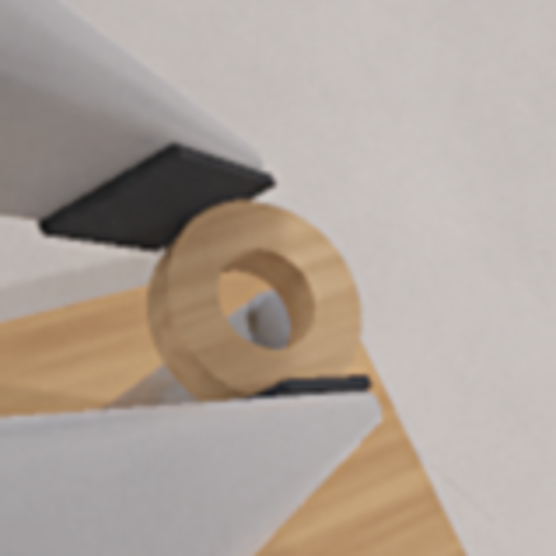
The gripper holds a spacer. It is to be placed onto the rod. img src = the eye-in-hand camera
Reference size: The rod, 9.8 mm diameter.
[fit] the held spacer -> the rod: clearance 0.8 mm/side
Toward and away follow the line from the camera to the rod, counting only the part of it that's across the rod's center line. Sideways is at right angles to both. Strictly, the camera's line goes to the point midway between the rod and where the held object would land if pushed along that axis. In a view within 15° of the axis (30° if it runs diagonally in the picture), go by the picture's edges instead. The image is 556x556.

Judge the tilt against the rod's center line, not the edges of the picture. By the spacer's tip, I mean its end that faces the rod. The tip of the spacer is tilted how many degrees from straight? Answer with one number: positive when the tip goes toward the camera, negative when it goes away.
-11°
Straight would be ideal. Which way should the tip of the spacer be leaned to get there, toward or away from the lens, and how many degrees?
Toward the lens, 11°
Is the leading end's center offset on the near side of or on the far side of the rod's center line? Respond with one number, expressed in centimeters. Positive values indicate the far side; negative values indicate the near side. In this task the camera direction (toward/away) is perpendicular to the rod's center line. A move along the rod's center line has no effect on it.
-0.72
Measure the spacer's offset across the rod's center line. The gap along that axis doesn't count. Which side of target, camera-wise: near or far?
Near.
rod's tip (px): (286, 326)
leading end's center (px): (242, 319)
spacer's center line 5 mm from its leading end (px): (262, 303)
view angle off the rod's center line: 45°
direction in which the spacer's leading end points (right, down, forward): [-0.43, 0.40, 0.81]
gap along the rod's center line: 0.23 cm
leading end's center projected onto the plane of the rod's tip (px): (231, 328)
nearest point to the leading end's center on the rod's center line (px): (298, 318)
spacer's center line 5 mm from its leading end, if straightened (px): (269, 301)
